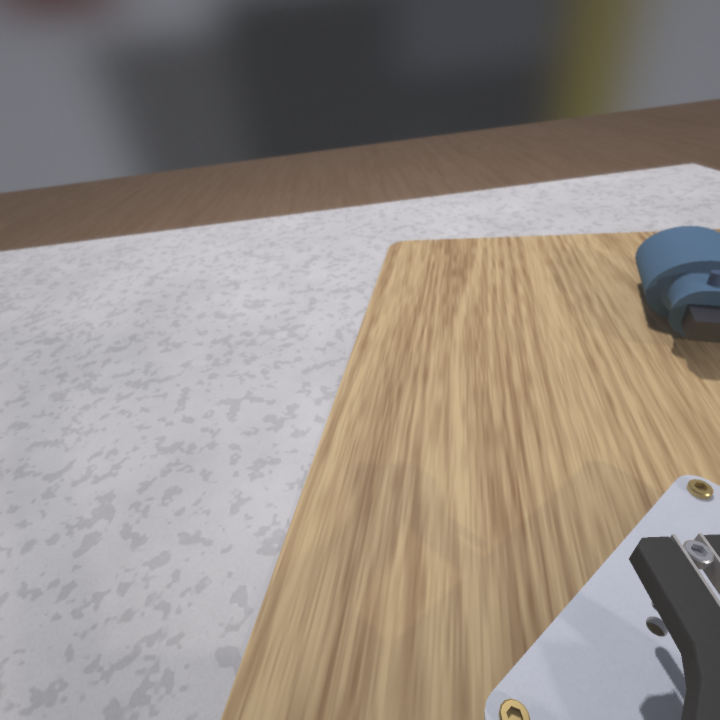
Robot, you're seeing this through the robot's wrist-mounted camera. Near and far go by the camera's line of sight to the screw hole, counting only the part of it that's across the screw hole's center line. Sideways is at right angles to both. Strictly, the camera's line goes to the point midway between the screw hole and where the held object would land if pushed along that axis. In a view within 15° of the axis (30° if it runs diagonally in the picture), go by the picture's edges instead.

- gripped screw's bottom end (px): [659, 606]
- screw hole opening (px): [657, 626]
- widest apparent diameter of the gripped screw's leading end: 19 px
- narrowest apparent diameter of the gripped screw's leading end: 11 px
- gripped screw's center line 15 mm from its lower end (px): [688, 565]
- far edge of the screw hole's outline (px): [660, 619]
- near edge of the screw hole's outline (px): [652, 633]
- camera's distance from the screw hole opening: 13.0 cm
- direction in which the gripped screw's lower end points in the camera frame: [0.03, 0.82, 0.57]
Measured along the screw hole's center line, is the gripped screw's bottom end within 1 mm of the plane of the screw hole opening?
no
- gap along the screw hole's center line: 9 mm
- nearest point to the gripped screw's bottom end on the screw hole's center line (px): [668, 606]
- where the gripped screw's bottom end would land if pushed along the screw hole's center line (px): [648, 626]
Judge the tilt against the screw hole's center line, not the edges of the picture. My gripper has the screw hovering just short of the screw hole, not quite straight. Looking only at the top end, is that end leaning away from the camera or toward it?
Away from the camera.
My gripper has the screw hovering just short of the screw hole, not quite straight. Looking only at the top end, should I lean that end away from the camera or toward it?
Toward the camera.
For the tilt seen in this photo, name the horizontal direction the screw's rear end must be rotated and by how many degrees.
Left, 2.8°
